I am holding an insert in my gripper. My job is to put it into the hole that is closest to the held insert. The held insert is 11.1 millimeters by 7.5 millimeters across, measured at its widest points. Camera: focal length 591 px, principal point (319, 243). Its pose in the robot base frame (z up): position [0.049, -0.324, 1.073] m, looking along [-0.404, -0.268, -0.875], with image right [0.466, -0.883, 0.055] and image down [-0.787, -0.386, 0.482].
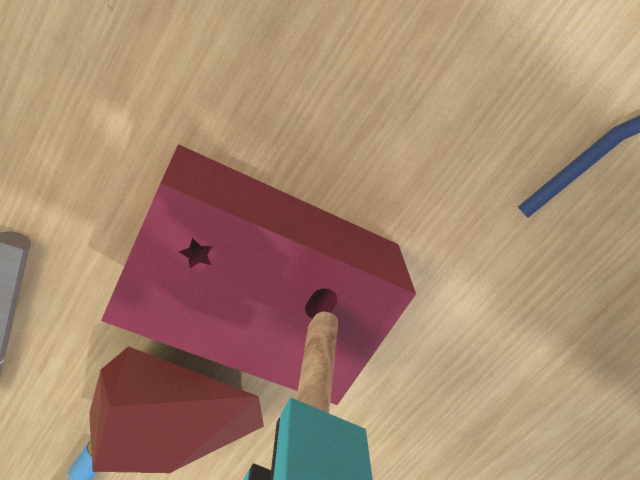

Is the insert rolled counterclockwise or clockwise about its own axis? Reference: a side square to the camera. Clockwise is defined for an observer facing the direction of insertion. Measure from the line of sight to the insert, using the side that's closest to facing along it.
clockwise
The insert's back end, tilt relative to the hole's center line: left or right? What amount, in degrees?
left, 9 degrees
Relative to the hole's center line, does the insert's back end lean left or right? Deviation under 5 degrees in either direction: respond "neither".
left
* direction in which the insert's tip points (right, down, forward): [0.09, -0.56, 0.82]
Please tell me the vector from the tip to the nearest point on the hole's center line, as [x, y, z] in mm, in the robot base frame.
[1.5, 1.0, 0.0]
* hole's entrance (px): (321, 304)
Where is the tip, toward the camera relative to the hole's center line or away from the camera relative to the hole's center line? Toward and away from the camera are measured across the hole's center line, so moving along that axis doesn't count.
away
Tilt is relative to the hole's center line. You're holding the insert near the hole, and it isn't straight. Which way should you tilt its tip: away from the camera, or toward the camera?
away
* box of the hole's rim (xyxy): [305, 288, 337, 319]
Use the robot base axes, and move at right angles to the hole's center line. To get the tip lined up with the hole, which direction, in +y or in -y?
+y
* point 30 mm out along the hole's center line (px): (327, 368)
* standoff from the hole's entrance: 7.7 mm
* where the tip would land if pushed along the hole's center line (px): (321, 309)
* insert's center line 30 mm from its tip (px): (313, 400)
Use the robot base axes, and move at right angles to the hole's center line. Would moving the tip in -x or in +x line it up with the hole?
+x
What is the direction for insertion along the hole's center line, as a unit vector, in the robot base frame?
[0.00, 0.00, -1.00]
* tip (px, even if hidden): (323, 323)
